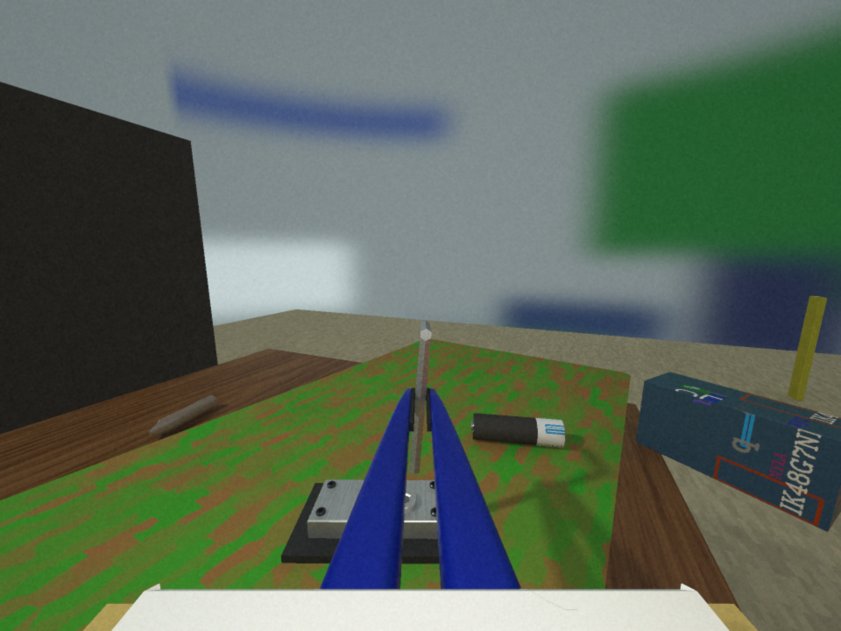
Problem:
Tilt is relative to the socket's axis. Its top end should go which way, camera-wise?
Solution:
Toward the camera.
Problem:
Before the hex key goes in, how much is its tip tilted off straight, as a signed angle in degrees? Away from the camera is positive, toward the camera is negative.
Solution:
-3°
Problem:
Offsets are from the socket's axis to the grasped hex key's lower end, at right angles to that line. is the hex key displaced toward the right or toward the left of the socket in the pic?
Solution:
toward the right
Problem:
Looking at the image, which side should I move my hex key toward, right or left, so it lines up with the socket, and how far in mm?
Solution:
Left, 5.6 mm
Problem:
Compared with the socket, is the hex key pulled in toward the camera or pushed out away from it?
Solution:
Pulled in
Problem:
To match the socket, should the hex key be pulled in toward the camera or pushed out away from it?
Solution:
Pushed out
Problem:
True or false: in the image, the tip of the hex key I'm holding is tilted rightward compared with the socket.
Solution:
False
